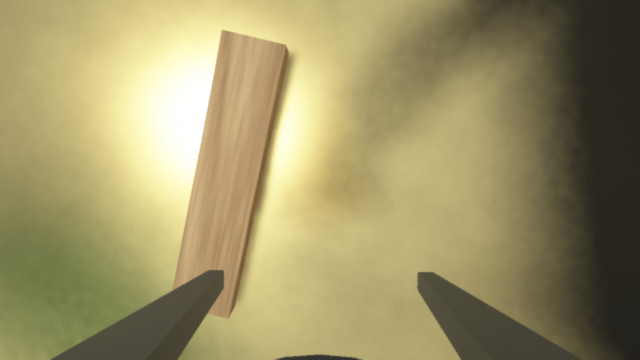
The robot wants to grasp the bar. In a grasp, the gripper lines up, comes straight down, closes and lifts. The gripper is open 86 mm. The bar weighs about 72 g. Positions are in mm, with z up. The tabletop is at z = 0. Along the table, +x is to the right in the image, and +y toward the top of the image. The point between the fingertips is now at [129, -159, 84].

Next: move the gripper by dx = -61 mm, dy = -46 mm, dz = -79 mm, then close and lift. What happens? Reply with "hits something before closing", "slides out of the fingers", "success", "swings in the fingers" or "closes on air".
success
